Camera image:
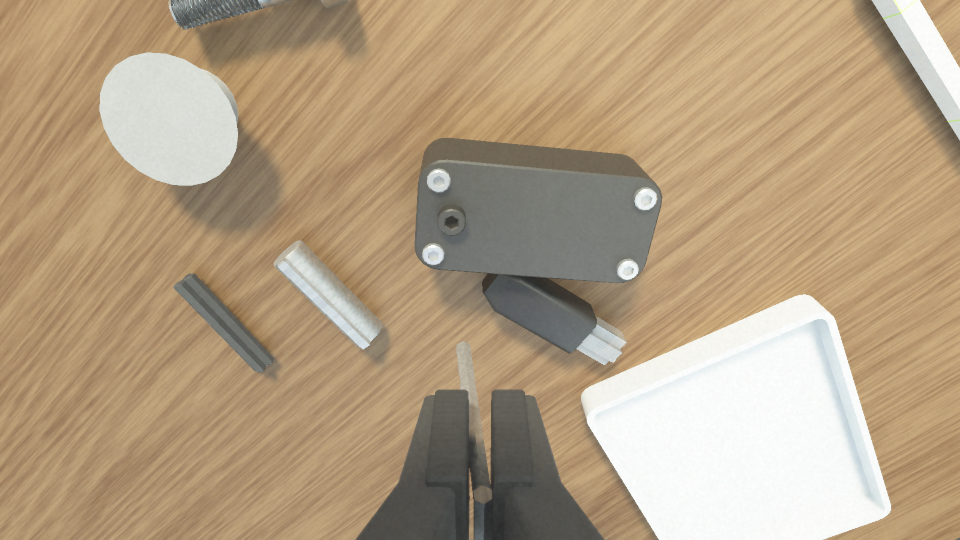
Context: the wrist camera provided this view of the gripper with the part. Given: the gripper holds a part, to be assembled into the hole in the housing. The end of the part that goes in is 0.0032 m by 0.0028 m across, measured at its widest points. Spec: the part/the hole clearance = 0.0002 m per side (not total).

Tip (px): (462,346)
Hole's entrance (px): (451,223)
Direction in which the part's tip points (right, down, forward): [-0.11, -0.55, 0.83]
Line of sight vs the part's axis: 41.2°
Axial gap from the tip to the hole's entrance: 44.5 mm
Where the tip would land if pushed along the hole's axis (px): (461,252)
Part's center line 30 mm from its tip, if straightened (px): (464,456)
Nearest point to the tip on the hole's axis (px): (449,310)

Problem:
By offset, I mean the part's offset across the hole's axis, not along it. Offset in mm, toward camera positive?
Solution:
-8.7 mm

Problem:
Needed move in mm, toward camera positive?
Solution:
8.7 mm

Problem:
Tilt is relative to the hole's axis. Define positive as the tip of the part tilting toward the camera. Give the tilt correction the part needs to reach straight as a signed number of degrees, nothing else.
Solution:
-5.5

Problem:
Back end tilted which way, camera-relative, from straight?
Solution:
Away from the camera.

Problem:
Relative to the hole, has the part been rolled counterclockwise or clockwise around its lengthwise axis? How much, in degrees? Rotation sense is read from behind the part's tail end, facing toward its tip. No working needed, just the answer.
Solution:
Counterclockwise, 5.9°

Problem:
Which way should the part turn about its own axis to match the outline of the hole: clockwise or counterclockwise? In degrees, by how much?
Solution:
Clockwise, 5.9°

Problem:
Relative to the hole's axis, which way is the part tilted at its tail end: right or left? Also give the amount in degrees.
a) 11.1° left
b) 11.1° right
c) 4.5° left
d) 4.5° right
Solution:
d

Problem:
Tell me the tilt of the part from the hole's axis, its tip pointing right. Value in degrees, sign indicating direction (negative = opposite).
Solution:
-4.5
